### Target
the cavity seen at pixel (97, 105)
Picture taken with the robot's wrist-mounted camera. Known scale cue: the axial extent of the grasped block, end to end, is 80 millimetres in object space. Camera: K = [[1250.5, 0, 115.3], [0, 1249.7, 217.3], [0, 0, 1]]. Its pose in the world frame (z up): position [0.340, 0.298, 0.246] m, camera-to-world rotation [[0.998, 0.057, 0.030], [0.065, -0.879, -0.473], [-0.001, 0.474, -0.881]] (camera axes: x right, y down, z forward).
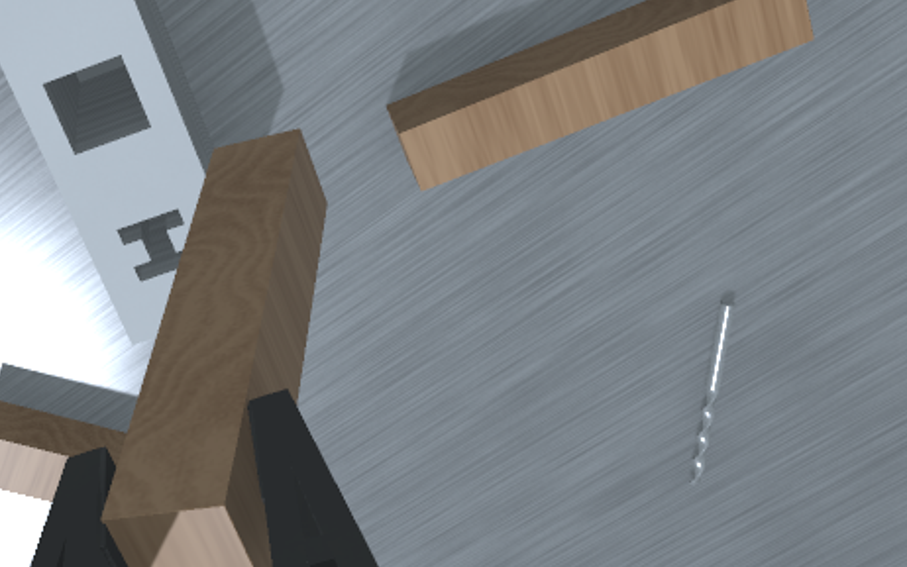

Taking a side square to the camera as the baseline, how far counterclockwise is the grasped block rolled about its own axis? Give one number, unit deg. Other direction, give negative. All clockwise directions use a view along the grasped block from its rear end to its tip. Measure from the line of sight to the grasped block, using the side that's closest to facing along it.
29

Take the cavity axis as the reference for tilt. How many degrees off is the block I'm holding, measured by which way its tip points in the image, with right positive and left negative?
13°

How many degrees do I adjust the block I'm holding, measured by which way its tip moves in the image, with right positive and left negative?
-13°

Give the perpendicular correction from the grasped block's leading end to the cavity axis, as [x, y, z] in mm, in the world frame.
[-28.4, -1.5, 0.0]

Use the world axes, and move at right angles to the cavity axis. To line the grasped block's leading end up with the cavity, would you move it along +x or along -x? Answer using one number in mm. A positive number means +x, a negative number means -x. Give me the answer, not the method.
-28.4

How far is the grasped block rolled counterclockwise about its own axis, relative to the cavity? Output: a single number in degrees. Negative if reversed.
0

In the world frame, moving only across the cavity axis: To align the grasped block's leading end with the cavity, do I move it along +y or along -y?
-y

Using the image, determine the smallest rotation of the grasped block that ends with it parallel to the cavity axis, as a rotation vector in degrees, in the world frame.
[-7, 12, 0]

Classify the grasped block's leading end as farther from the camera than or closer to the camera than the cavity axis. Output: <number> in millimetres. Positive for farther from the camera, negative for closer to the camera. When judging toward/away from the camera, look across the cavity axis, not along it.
3.7

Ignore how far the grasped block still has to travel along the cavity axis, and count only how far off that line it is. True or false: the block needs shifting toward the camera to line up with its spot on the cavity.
True

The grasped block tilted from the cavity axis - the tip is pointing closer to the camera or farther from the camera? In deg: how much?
Closer, 5°

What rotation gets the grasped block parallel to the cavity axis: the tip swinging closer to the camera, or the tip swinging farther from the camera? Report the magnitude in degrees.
Farther, 5°
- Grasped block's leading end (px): [270, 175]
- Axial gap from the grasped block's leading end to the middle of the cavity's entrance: 27.7 mm
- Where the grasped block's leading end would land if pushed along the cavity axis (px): [254, 107]
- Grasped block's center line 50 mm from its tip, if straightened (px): [313, 351]
